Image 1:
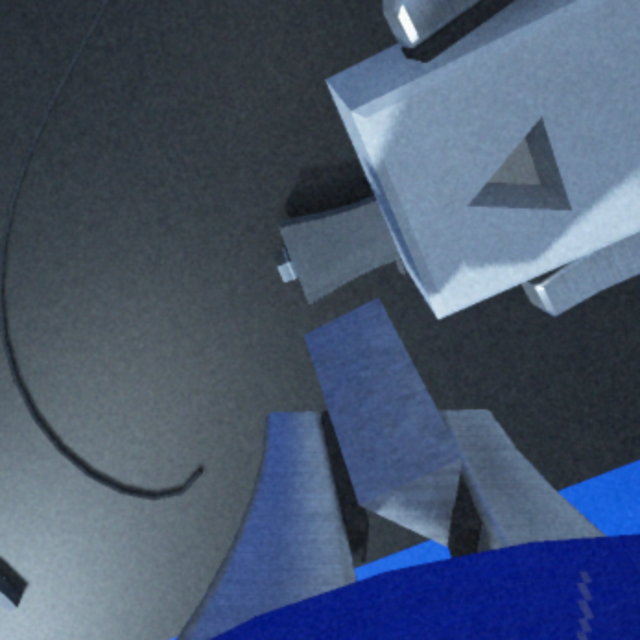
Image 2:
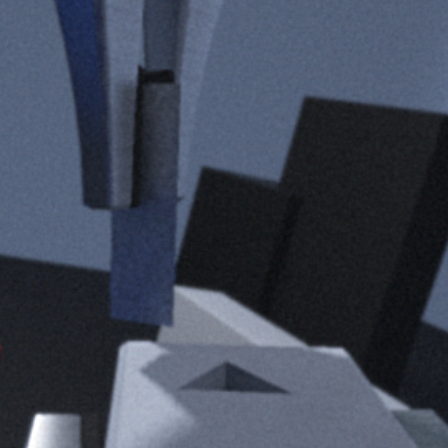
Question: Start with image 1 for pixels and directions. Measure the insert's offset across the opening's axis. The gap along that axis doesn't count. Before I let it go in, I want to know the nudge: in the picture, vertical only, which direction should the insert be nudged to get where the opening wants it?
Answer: Up
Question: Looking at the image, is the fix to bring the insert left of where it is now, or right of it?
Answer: The fix is to bring it right.
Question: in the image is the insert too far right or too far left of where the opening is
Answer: too far left
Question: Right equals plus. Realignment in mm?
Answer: 17.3 mm
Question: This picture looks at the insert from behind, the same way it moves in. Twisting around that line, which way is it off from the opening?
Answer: Clockwise.
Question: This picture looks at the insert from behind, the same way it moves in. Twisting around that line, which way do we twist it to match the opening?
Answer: Counterclockwise.
